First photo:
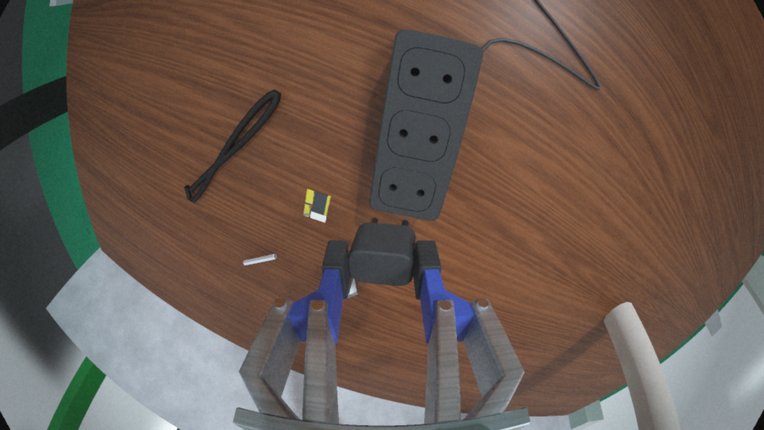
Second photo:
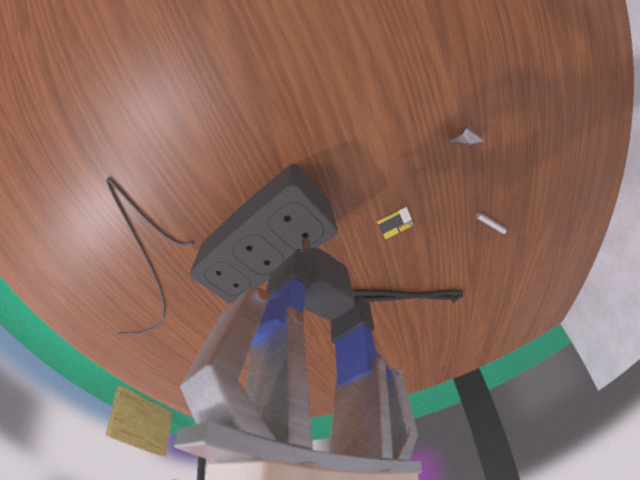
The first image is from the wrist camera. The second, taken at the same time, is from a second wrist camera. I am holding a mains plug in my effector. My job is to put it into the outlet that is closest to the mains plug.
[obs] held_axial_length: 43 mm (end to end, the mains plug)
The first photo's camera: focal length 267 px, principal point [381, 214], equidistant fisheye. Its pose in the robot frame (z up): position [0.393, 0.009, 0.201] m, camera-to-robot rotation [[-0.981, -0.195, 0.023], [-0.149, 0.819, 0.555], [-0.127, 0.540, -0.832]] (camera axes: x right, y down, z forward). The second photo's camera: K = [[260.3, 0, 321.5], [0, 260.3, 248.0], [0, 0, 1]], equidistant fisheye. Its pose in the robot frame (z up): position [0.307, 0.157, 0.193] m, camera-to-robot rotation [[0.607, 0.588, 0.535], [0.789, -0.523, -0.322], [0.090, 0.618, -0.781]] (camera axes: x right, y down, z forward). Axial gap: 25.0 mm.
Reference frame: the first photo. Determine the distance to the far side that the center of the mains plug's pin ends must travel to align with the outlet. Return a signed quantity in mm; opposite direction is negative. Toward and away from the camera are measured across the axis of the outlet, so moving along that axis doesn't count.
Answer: -9.4
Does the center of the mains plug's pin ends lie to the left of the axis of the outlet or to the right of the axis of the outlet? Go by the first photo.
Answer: left
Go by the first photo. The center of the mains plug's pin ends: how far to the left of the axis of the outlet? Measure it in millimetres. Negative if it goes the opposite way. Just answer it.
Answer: 8.0
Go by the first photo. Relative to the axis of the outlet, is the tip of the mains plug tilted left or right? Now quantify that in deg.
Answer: 0.6° right
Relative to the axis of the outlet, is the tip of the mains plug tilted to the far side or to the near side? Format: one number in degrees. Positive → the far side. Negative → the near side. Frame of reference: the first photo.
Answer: 0.0
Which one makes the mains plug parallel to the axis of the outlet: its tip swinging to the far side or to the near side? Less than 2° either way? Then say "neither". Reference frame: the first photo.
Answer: neither
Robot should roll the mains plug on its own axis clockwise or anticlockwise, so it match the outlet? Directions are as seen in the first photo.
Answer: clockwise
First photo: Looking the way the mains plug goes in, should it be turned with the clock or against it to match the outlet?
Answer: With it
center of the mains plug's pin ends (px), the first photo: [389, 221]
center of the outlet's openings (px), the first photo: [406, 190]
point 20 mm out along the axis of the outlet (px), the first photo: [405, 205]
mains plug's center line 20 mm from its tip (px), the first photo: [385, 241]
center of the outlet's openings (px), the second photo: [296, 227]
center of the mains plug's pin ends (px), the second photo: [317, 248]
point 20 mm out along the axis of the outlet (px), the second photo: [297, 244]
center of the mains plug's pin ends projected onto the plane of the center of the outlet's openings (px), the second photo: [314, 226]
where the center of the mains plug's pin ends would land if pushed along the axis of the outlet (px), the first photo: [393, 200]
